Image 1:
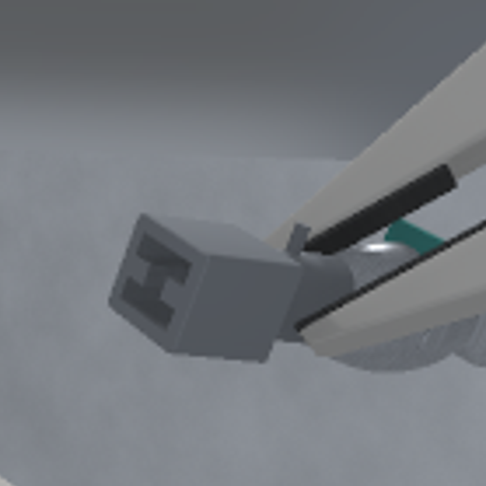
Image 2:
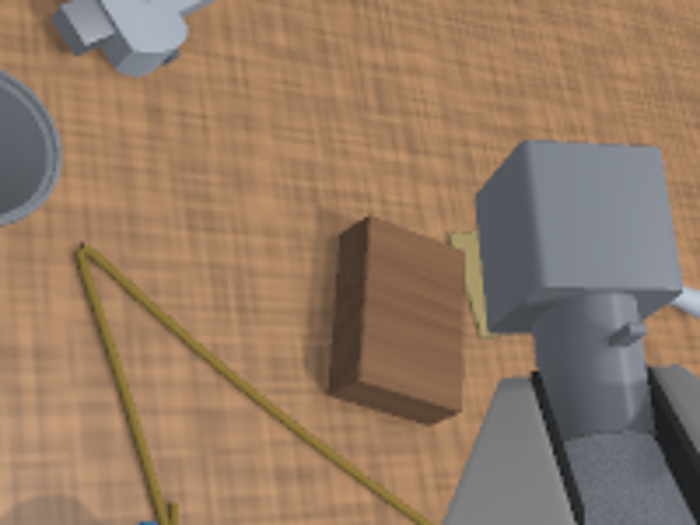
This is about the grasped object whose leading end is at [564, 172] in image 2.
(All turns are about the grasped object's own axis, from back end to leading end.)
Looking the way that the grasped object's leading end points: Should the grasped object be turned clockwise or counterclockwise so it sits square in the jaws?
counterclockwise
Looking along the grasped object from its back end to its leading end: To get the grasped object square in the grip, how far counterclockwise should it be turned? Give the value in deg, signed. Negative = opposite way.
18
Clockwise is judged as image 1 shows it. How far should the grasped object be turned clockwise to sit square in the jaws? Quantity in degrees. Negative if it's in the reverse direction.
18
